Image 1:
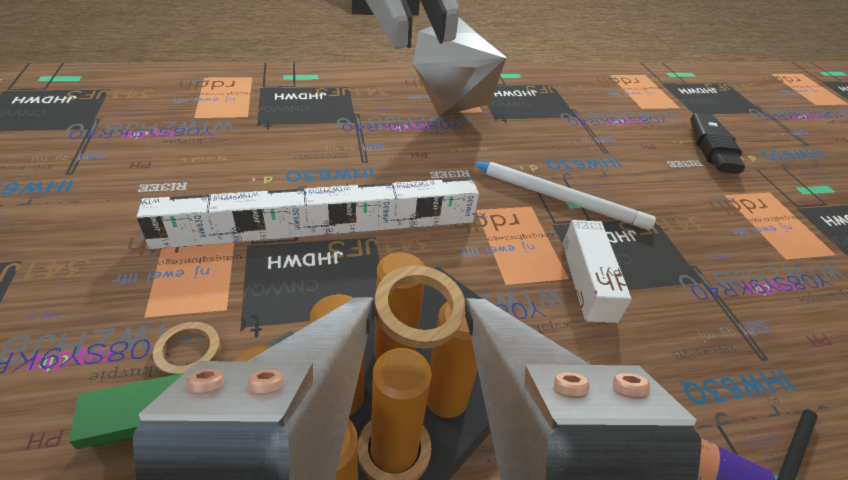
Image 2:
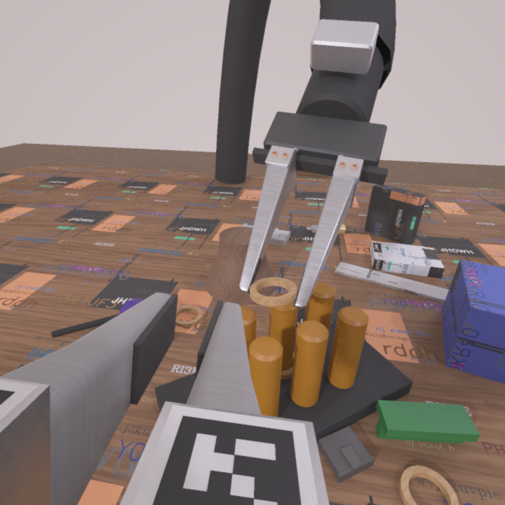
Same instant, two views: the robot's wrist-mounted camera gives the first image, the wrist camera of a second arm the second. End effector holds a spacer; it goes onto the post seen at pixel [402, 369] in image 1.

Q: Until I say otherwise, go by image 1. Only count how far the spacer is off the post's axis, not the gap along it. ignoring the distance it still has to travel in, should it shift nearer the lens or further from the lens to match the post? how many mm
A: nearer the lens, 14.8 mm
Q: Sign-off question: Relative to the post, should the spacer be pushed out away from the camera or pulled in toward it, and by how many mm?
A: In toward the camera, 14.8 mm
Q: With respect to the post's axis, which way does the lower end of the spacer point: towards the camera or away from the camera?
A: Away
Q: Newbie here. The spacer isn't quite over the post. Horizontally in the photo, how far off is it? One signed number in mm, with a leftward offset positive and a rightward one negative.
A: -2.9 mm
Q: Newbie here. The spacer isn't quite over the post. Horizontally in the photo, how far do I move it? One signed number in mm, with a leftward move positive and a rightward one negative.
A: +2.9 mm
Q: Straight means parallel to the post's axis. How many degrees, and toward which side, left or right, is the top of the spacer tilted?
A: 5.5 degrees, right
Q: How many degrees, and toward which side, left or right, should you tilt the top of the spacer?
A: 5.5 degrees, left
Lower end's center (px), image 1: (418, 308)
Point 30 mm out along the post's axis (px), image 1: (408, 311)
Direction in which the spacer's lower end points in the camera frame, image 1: [-0.18, 0.67, 0.73]
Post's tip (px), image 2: (284, 299)
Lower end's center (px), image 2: (273, 294)
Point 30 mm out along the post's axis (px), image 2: (287, 261)
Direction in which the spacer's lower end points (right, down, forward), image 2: [0.05, 0.92, 0.38]
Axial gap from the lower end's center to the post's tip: 13.2 mm
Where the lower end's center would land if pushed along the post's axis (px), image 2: (272, 310)
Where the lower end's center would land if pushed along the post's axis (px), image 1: (415, 333)
